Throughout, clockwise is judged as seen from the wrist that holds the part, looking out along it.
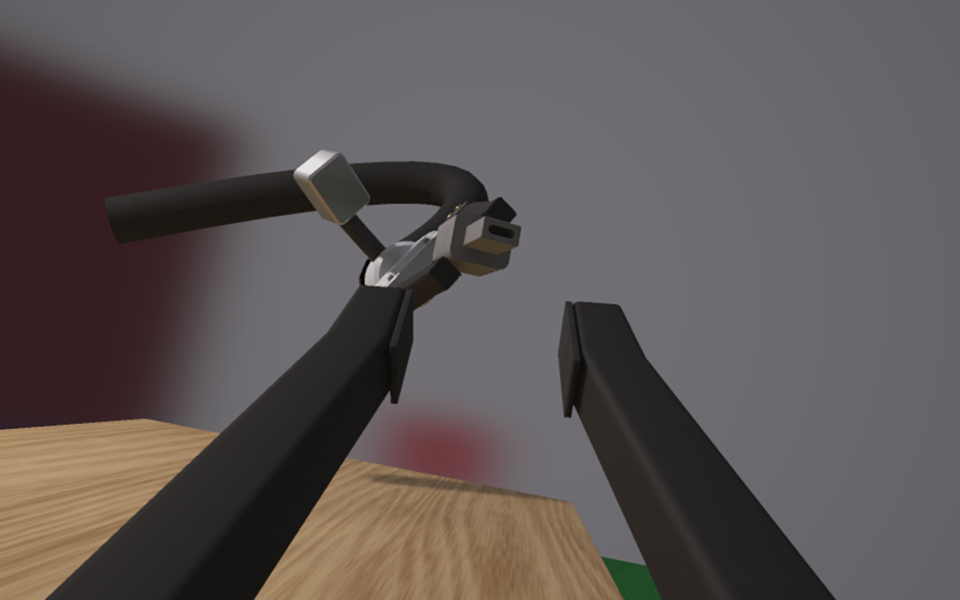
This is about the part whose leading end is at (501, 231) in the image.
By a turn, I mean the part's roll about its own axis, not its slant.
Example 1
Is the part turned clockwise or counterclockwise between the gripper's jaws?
clockwise
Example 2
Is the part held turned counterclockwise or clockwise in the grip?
clockwise
